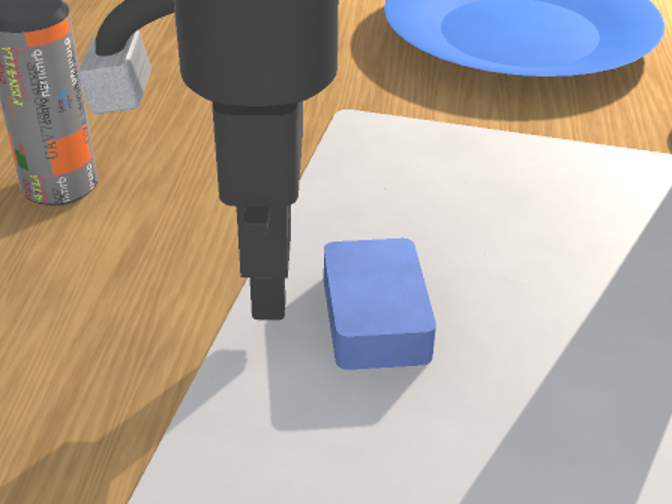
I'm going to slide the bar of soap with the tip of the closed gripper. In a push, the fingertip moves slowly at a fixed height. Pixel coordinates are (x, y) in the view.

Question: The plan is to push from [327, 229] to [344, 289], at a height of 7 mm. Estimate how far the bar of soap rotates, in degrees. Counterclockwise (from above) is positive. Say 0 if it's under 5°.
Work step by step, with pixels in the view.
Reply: In the view, it goes mostly down.
The center of mass is at [376, 300]. Projected to the push's height, it's at [376, 308].
The push's line passes left of the center of mass.
Pushing down, left of the center of mass, turns it counterclockwise.
Answer: 10
